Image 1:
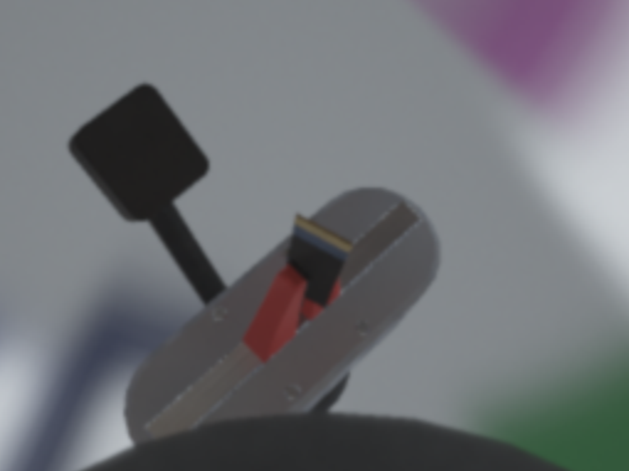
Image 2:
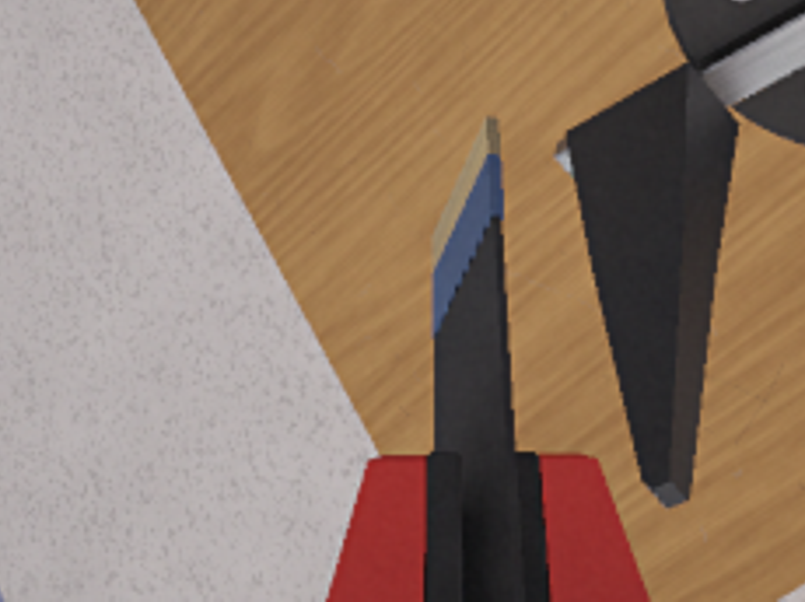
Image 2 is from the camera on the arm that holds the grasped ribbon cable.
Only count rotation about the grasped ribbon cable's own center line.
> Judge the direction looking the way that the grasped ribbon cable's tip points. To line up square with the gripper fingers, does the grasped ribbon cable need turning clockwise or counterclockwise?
counterclockwise
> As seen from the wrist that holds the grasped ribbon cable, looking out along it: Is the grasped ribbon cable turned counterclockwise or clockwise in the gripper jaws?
clockwise
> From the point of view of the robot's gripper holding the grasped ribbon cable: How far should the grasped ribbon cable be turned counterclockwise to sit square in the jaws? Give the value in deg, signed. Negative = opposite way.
18
